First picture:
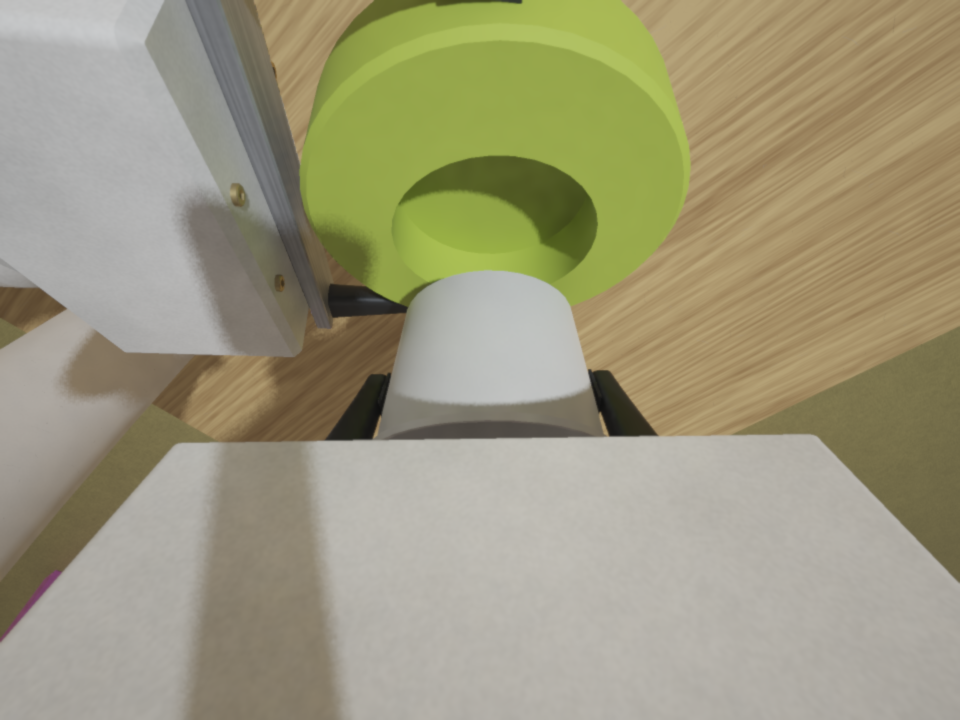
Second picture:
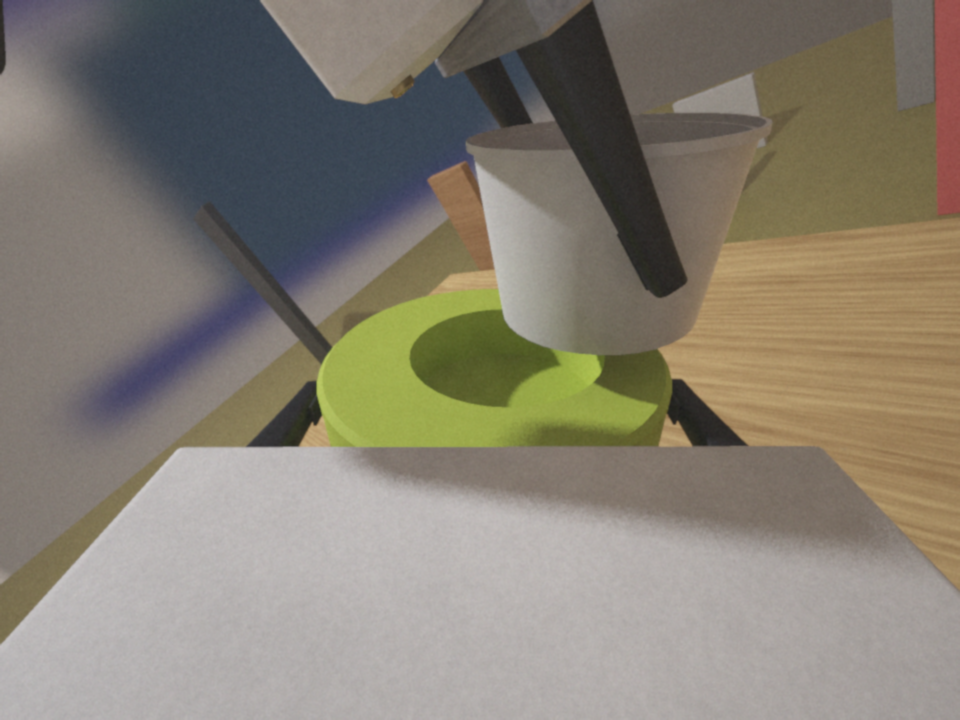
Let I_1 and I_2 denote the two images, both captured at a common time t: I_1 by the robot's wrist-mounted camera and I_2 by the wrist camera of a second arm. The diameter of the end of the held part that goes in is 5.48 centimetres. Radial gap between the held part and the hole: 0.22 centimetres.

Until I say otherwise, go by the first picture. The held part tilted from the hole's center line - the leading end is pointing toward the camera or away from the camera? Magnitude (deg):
Away, 3°

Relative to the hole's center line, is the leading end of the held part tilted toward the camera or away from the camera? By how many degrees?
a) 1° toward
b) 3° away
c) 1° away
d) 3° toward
b

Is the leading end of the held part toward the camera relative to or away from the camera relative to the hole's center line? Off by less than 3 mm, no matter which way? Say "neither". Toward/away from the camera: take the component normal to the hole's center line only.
Away

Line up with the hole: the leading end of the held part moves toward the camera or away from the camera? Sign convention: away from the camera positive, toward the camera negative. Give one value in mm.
-26.5
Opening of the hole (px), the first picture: (494, 240)
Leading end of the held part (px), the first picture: (488, 324)
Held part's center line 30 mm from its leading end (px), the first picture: (489, 407)
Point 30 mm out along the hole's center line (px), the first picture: (496, 329)
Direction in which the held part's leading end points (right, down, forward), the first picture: [0.00, -0.88, 0.48]
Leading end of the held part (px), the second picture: (595, 306)
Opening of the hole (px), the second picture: (505, 349)
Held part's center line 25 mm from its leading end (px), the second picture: (601, 221)
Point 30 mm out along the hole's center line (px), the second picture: (506, 254)
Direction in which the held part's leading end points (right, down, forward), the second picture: [0.08, 0.84, 0.53]
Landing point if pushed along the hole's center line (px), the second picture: (590, 345)
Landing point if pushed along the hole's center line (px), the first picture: (488, 291)
